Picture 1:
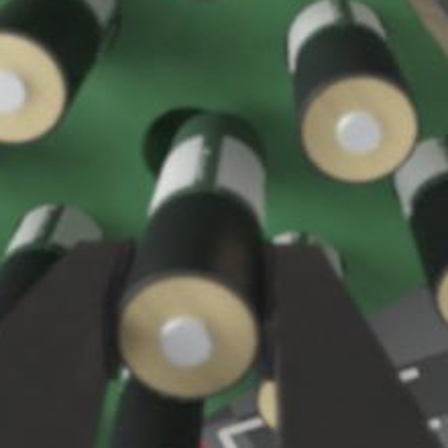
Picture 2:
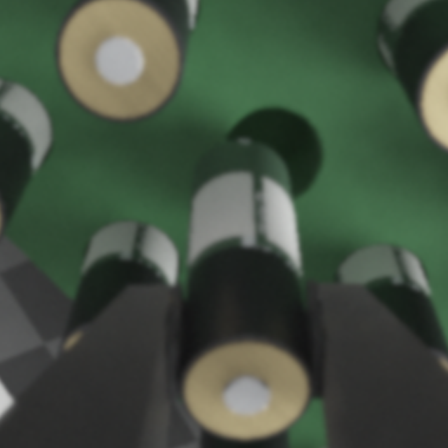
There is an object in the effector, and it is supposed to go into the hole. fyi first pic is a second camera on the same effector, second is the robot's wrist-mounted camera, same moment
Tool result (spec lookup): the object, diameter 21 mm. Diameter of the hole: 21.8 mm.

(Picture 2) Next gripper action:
Tilt the object's rear end 5° towards the camera, pivoting on its tip. Shift the object 7.2 mm right and 2.8 mm towards the camera. Then slide it straight in.
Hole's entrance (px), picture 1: (190, 151)
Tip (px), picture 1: (218, 155)
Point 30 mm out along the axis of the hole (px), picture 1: (177, 217)
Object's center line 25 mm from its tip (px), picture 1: (210, 202)
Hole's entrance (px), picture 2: (271, 156)
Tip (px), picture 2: (240, 184)
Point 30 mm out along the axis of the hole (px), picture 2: (276, 211)
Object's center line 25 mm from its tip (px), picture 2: (242, 243)
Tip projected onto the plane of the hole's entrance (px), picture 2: (240, 170)
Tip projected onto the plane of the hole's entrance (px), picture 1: (220, 139)
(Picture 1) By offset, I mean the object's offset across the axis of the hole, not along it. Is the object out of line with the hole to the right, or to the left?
right
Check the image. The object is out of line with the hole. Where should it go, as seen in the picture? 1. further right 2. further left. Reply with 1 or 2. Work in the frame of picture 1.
2
